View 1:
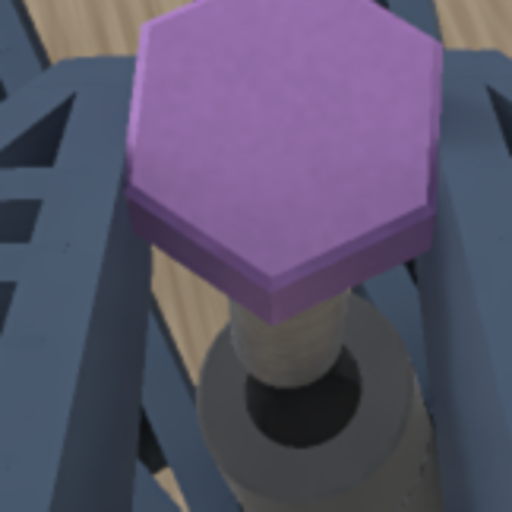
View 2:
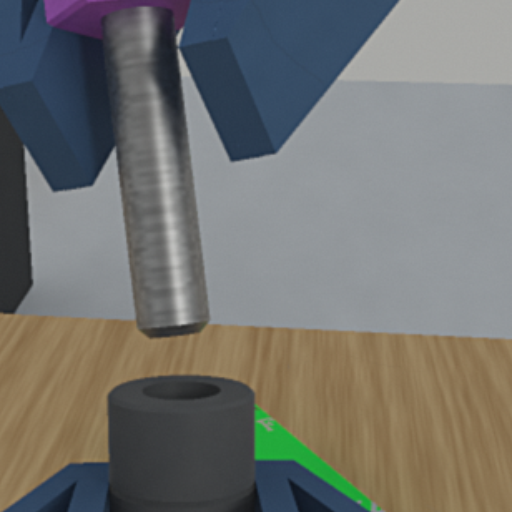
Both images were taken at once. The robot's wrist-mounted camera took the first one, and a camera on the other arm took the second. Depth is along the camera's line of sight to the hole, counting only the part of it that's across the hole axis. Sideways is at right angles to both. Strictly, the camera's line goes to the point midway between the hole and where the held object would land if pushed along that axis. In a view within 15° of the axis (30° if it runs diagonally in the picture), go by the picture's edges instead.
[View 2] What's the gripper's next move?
Tilt the grasped round peg's tail end 6° right and 9° closer to the camera, pivoting on its tip. Move the grasped round peg 0.5 mm right and 1.3 mm farther from the camera. Then push it straight in.
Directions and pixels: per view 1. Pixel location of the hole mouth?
(303, 388)
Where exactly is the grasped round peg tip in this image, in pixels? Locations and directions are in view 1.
(287, 335)
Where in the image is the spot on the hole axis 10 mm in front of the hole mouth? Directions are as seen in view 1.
(278, 332)
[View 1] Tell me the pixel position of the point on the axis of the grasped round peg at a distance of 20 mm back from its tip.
(286, 232)
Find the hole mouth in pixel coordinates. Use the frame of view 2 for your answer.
(181, 390)
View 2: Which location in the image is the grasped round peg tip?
(175, 335)
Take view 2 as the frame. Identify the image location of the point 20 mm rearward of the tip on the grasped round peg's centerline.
(150, 132)
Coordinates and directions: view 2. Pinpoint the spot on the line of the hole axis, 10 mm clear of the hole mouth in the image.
(179, 291)
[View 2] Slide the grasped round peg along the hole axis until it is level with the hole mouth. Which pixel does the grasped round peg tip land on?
(175, 393)
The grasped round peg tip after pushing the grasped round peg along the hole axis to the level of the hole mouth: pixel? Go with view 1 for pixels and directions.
(301, 367)
